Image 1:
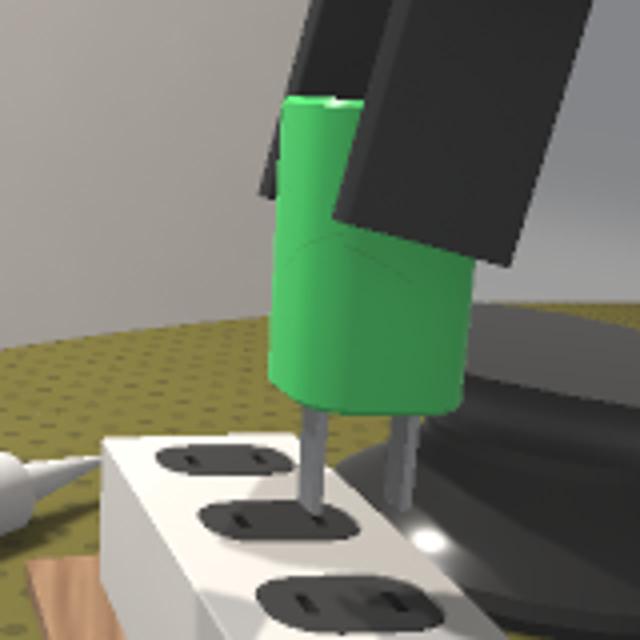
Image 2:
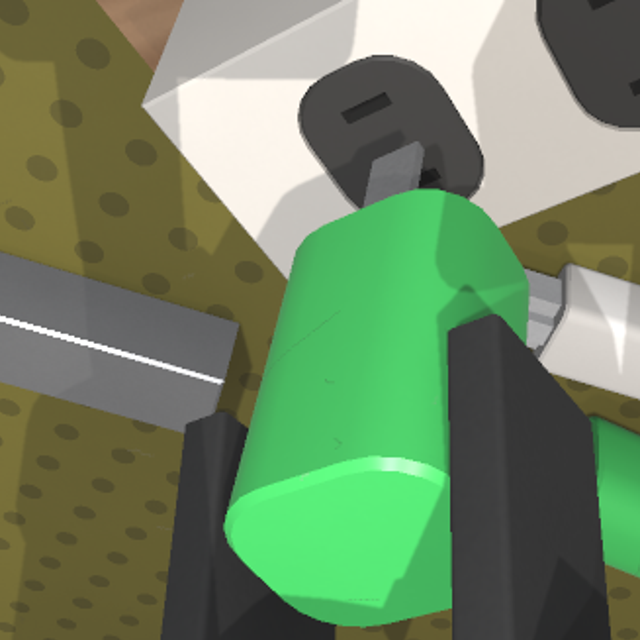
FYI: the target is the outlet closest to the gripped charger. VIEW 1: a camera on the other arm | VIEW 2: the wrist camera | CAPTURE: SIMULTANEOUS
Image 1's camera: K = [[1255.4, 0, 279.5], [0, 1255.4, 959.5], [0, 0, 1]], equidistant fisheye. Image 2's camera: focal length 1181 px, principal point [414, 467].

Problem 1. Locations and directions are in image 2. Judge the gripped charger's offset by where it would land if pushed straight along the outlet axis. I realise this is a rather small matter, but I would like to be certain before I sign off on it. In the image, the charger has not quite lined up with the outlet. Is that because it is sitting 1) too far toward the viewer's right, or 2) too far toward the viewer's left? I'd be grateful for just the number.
1
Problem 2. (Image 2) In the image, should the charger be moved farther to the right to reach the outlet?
No
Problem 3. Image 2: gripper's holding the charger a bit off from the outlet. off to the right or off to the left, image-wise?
to the right
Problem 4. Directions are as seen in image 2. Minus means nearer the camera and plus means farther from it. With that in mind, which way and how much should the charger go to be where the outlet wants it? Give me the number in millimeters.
+3 mm
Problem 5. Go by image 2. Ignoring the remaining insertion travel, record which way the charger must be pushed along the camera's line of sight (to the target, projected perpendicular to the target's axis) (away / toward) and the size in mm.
Away, 3 mm
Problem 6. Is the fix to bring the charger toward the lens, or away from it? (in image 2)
Away from the lens, 3 mm.
